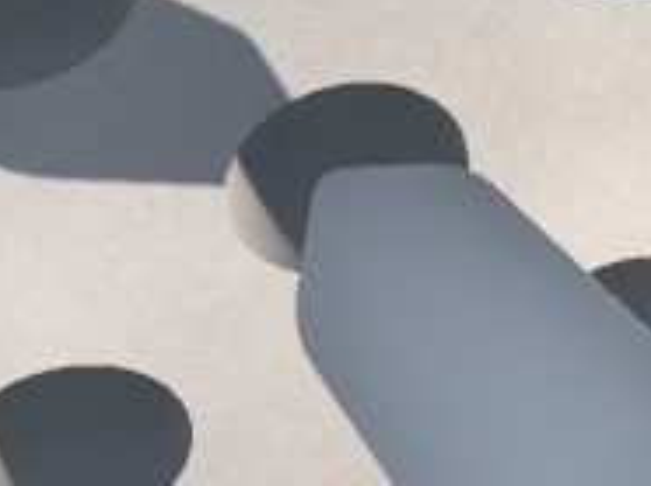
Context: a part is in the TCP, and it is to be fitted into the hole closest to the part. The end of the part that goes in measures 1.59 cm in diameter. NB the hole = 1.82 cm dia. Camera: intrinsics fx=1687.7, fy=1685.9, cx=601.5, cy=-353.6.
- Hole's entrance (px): (348, 180)
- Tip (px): (338, 194)
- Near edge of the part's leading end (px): (332, 170)
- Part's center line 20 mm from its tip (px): (447, 322)
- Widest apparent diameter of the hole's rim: 250 px
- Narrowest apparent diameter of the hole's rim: 185 px
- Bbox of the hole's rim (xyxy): [224, 82, 467, 274]
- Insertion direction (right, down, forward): [-0.27, -0.41, 0.87]
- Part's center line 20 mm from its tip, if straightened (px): (380, 416)
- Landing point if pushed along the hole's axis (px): (334, 173)
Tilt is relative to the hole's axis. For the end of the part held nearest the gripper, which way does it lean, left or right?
right
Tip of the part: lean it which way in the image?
Right
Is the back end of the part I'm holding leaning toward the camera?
Yes.
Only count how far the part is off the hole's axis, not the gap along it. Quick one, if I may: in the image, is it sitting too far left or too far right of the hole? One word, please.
left
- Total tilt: 21°
